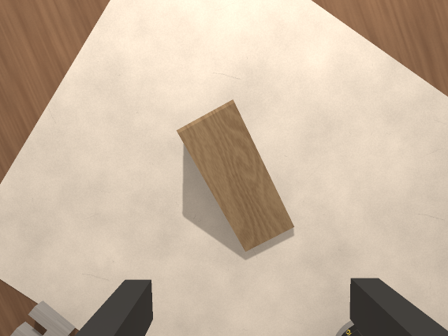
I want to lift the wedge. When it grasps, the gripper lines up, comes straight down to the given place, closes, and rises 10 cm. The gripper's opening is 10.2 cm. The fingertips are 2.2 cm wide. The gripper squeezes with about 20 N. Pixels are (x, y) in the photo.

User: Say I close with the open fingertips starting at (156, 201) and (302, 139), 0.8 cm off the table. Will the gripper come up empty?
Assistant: No.
